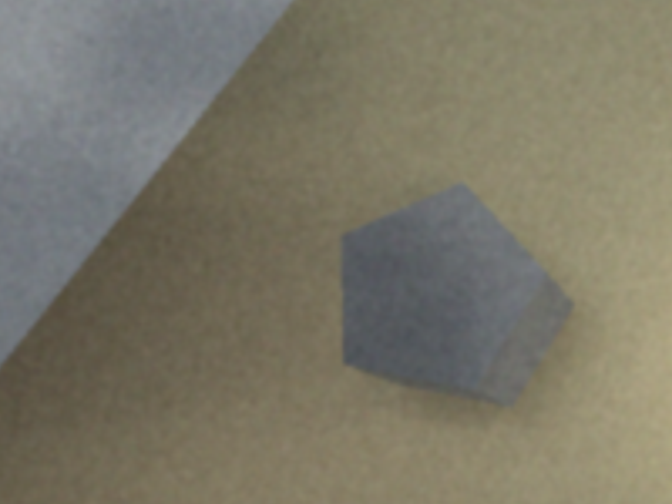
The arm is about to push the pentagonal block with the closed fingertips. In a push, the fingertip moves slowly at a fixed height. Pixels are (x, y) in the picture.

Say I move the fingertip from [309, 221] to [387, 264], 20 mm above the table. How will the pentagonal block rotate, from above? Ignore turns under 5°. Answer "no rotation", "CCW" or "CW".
no rotation
